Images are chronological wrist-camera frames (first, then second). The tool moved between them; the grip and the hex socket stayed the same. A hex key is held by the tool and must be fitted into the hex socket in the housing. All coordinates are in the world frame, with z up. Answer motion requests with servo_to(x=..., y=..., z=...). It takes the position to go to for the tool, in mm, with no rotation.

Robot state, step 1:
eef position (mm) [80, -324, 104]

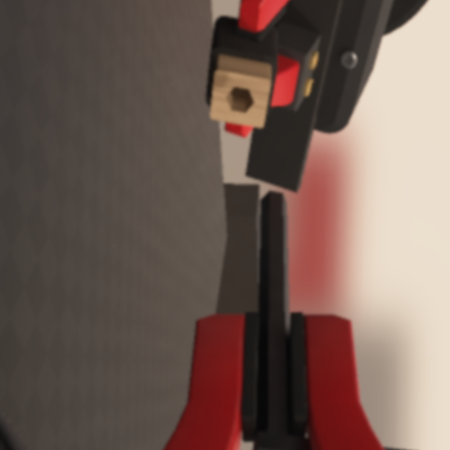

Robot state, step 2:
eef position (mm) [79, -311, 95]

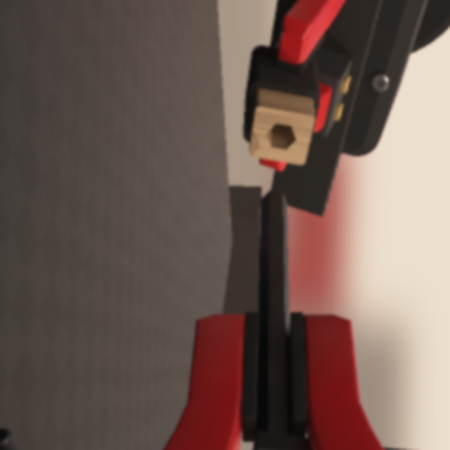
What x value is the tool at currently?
79 mm

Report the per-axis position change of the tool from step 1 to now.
[-1, 13, -9]
